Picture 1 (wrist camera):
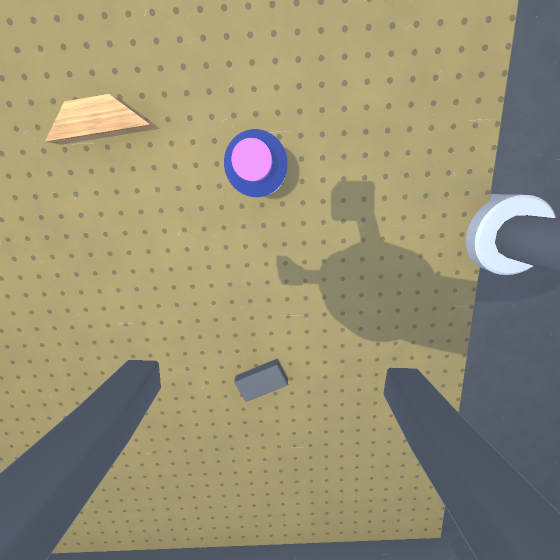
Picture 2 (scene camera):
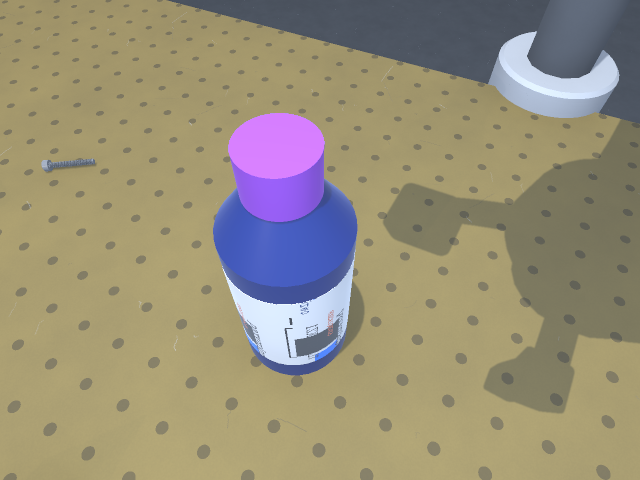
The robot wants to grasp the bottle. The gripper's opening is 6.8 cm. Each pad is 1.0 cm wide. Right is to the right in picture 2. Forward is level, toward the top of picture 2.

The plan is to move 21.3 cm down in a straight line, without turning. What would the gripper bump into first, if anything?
Nothing
